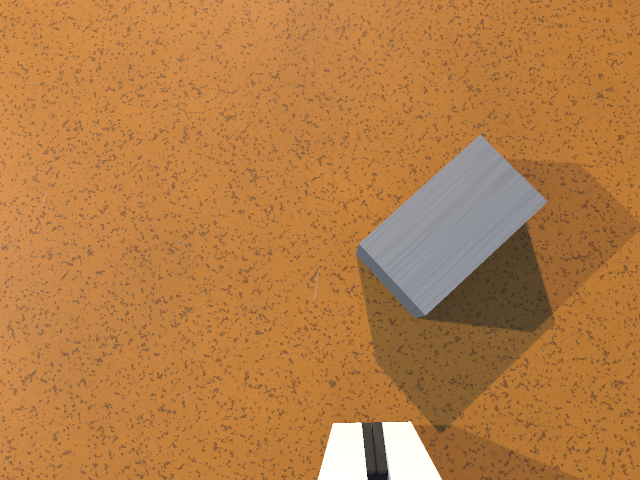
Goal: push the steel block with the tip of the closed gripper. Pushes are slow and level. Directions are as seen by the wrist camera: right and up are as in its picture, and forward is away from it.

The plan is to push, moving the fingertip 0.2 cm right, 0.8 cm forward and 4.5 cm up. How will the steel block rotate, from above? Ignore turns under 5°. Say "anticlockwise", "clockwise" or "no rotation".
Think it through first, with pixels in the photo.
The push goes from [371, 429] to [376, 248].
In the photo, it goes mostly up.
The center of mass is at [446, 229]. Projected to the push's height, it's at [443, 232].
The push's line passes left of the center of mass.
Pushing up, left of the center of mass, turns it clockwise.
Answer: clockwise
